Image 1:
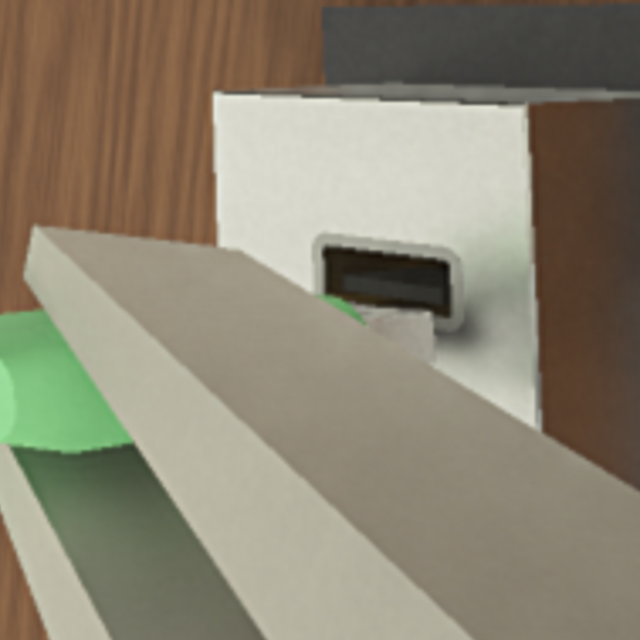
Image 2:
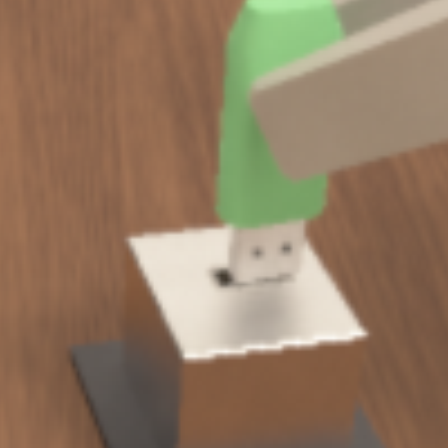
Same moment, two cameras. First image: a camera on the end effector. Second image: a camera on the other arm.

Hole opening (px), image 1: (385, 280)
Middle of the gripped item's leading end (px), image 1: (373, 332)
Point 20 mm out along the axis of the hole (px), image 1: (232, 298)
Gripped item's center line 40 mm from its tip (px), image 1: (40, 378)
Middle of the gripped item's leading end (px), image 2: (264, 272)
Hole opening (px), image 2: (250, 274)
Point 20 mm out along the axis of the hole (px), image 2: (259, 173)
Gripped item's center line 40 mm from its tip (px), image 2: (283, 55)
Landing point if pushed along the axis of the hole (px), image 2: (262, 287)
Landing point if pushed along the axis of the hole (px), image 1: (395, 329)

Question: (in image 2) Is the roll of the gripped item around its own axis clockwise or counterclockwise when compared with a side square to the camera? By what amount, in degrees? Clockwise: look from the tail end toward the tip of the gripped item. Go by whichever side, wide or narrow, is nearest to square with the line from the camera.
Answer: Hard to tell from this view: somewhere between 13.0° counterclockwise and 41.0° counterclockwise. A closer look or another angle would help.

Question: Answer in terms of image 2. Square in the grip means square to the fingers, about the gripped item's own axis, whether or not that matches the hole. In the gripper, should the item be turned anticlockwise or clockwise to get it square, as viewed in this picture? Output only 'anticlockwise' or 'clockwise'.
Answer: clockwise

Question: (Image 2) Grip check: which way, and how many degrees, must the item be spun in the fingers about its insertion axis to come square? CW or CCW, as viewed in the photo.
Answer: CW 21.7°

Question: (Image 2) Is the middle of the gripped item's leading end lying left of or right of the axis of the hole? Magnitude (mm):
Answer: Right, 2 mm

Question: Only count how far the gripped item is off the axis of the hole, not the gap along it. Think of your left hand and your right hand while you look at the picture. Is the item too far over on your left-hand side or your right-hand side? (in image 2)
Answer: It's too far over on the right-hand side.

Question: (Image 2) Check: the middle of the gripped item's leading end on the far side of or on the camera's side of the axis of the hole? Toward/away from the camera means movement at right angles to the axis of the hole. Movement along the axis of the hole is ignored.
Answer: Camera's side

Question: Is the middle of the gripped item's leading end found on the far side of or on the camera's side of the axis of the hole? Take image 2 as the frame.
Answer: Camera's side

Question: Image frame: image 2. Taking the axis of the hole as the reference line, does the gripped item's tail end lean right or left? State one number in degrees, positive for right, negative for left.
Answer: 0.0

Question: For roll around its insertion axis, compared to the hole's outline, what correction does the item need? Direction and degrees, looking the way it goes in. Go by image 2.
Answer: Clockwise 4.9°

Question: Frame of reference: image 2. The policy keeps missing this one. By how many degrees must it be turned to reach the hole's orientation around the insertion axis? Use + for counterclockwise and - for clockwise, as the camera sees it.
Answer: -4.9°
